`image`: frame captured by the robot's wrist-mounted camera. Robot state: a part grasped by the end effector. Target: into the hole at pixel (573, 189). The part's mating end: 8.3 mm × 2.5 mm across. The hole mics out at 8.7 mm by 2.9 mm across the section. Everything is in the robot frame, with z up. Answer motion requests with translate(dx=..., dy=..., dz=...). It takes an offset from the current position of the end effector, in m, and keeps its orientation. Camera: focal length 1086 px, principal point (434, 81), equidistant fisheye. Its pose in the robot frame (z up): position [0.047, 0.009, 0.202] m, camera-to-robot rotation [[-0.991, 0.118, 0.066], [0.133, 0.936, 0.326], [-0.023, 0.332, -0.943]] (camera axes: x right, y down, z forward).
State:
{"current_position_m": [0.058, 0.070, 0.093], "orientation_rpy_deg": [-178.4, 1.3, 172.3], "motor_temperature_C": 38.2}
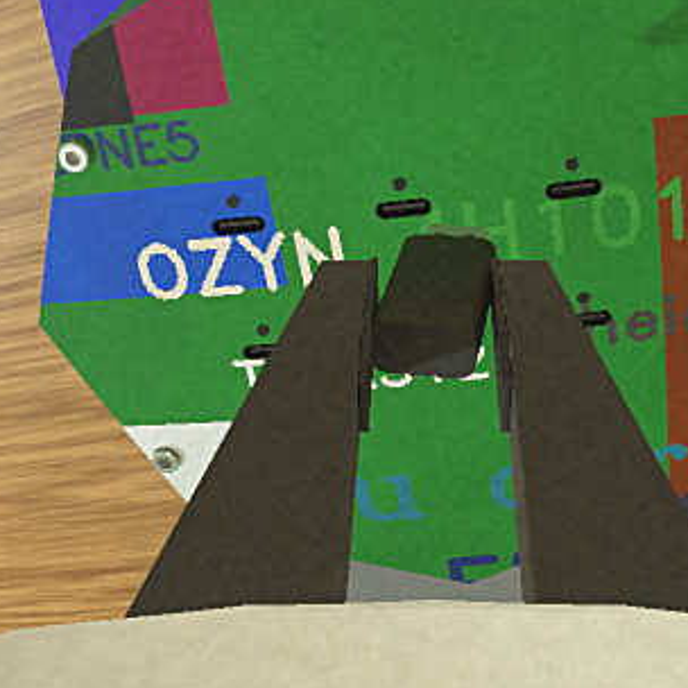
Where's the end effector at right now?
[0.058, 0.070, 0.093]

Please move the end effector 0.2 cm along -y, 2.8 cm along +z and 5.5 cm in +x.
translate(dx=0.055, dy=-0.002, dz=0.028)

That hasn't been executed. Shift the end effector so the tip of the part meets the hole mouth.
translate(dx=-0.017, dy=0.009, dz=-0.028)
